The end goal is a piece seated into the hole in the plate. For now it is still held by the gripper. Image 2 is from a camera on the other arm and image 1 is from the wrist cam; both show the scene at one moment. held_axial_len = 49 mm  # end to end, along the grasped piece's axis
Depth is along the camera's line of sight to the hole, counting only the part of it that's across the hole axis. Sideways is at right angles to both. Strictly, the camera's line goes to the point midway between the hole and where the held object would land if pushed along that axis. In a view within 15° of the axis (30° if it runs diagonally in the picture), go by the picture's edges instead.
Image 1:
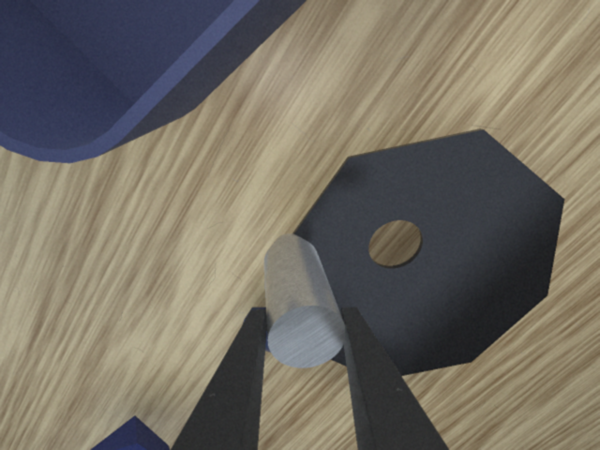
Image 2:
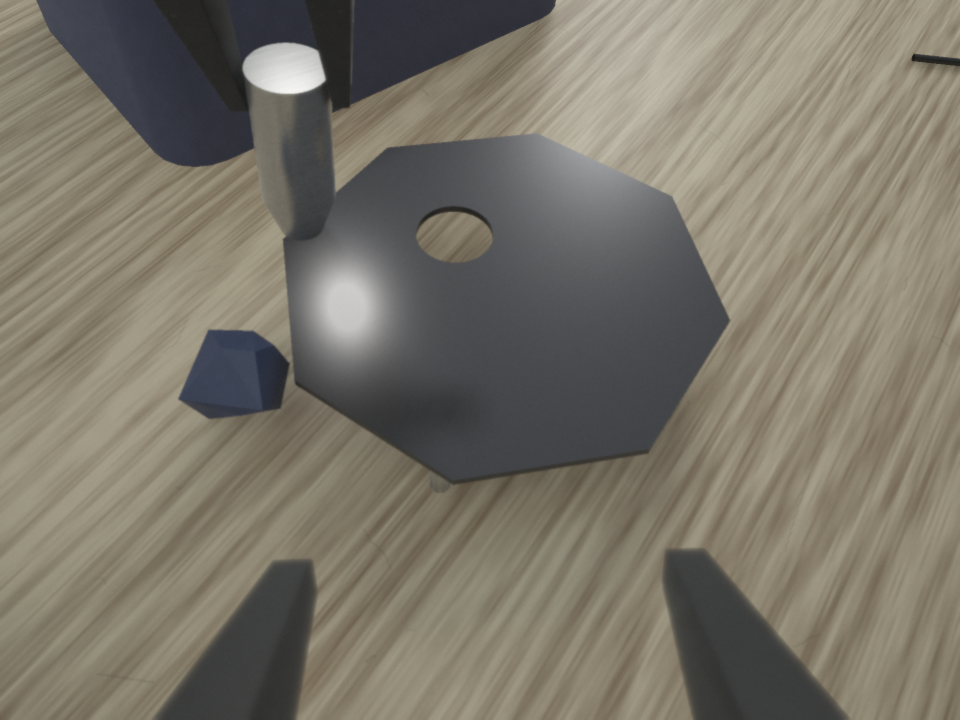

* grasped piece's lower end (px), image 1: (288, 247)
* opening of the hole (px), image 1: (395, 245)
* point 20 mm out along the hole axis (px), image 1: (415, 274)
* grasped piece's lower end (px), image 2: (301, 225)
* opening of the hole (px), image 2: (454, 233)
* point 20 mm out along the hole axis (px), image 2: (456, 178)
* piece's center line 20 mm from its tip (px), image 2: (296, 167)
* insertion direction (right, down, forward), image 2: [-0.05, 0.57, 0.82]
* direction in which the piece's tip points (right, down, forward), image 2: [-0.11, 0.60, 0.79]
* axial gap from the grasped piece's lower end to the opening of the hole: 0.6 mm
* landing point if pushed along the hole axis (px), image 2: (302, 226)
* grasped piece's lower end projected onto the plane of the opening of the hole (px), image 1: (288, 247)

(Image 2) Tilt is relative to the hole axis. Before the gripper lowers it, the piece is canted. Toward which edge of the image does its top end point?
Right

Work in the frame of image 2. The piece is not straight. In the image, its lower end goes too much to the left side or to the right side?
left

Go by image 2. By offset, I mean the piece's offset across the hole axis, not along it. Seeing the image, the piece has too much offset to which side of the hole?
The left

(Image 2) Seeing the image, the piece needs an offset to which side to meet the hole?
The right

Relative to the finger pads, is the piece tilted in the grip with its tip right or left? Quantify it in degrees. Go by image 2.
7 degrees left

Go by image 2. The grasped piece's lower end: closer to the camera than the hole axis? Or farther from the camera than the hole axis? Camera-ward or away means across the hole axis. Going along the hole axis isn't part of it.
farther

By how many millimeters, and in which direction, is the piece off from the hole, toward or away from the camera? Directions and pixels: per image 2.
6.1 mm away from the camera

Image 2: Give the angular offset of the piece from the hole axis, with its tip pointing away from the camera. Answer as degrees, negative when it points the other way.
-2

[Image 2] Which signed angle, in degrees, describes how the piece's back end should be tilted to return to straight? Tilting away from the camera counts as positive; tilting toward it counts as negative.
-2°
